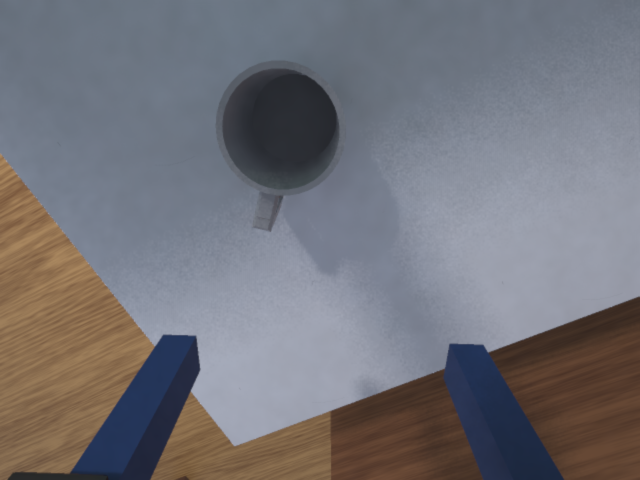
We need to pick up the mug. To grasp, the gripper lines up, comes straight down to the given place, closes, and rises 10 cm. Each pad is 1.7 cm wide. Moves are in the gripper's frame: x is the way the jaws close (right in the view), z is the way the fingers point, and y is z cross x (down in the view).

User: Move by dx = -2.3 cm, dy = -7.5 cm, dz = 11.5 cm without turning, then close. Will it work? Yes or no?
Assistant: Yes

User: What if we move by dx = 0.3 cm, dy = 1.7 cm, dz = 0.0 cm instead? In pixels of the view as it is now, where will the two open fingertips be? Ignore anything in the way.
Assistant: [210, 385] and [447, 393]

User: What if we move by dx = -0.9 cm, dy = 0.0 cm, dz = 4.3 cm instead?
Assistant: [208, 298] and [405, 304]
